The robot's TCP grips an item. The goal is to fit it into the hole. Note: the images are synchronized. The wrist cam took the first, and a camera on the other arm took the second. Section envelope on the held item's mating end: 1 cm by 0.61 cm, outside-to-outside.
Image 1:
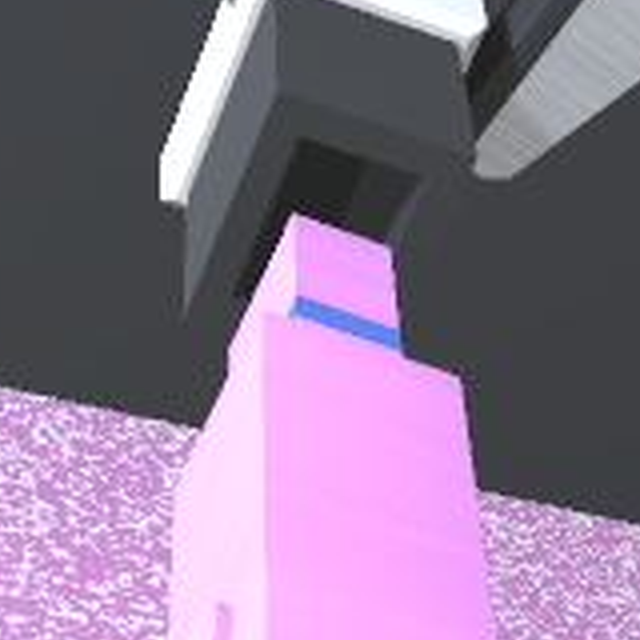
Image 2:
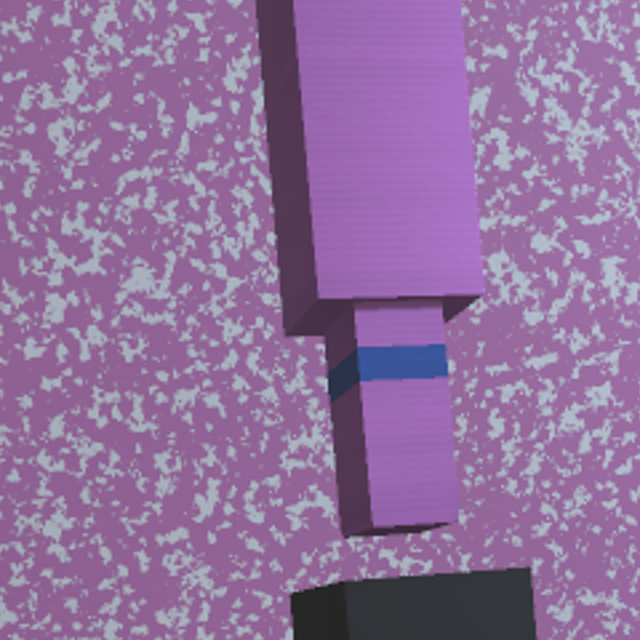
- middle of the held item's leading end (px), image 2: x=398, y=530
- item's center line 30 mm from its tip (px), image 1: x=323, y=605
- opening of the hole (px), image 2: x=403, y=580
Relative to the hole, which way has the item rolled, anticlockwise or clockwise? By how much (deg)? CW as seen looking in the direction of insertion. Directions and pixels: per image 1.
clockwise, 2°
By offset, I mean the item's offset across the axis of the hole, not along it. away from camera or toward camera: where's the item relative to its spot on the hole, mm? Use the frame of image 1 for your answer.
away from camera, 2 mm
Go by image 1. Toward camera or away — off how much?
2 mm away from the camera.
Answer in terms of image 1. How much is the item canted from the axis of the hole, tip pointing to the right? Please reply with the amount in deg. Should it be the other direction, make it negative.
0
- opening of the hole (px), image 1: x=327, y=240
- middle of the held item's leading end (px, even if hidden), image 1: x=308, y=295
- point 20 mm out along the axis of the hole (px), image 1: x=338, y=423
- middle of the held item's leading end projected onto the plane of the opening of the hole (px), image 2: x=403, y=581
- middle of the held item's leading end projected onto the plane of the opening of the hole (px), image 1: x=307, y=264
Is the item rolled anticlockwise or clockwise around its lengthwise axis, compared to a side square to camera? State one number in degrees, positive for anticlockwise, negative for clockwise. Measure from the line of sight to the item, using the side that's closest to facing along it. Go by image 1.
-25
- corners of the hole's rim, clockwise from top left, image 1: x=302, y=141, x=421, y=180, x=351, y=334, x=236, y=298
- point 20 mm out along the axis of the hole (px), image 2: x=379, y=291
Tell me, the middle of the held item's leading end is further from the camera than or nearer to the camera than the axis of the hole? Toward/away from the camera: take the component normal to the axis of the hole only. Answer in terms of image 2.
further
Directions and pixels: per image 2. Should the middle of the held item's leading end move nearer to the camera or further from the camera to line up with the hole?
nearer
